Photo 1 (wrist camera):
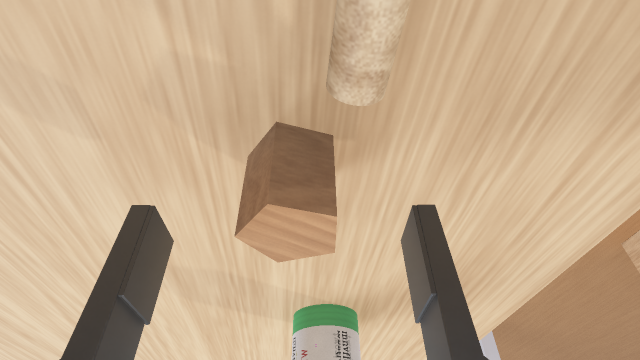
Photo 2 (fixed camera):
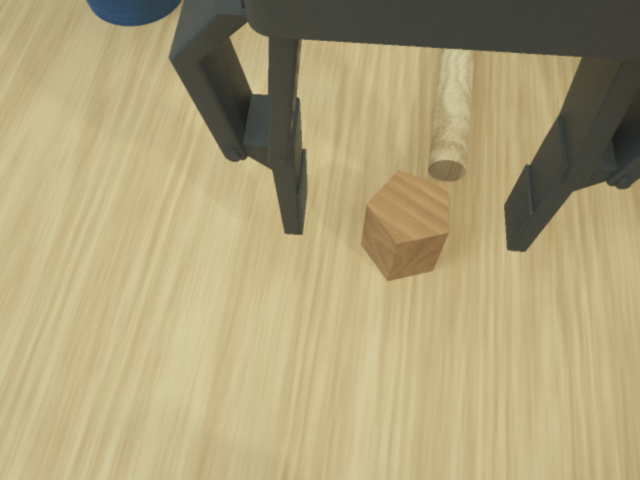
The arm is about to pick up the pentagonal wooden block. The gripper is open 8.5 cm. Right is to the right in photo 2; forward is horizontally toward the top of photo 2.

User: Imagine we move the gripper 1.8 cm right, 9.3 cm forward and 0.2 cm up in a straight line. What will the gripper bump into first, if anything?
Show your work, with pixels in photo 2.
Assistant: Path of the gripper's tip: (404, 220) to (428, 54)
Height above the table: 3.1 cm to 3.3 cm
Nothing is in the way.
Answer: Nothing
